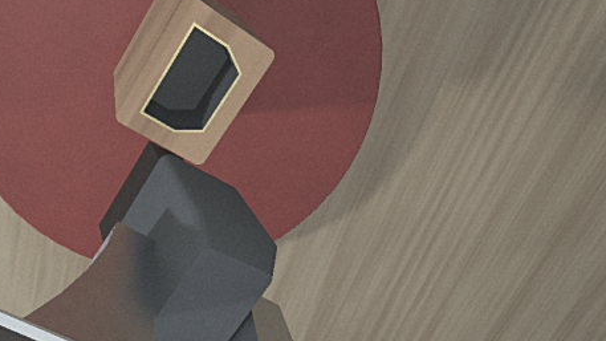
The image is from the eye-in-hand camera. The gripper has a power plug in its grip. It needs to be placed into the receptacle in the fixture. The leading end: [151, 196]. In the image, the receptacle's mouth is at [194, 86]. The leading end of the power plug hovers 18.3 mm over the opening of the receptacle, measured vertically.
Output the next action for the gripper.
Tilt the power plug's rear end 7° left, pivoting on its leading end. Move the power plug 15 mm right and 14 mm toward the camera. Then push it straight in.

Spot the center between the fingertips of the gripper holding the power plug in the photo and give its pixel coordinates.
[189, 279]

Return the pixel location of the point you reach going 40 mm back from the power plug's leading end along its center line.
[200, 310]

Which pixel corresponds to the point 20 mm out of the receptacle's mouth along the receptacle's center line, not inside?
[208, 118]

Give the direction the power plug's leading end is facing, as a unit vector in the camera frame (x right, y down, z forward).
[-0.28, -0.52, 0.81]

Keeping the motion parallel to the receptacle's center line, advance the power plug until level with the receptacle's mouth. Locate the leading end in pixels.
[145, 160]

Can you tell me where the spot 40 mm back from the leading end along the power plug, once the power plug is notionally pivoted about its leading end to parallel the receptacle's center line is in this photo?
[169, 316]
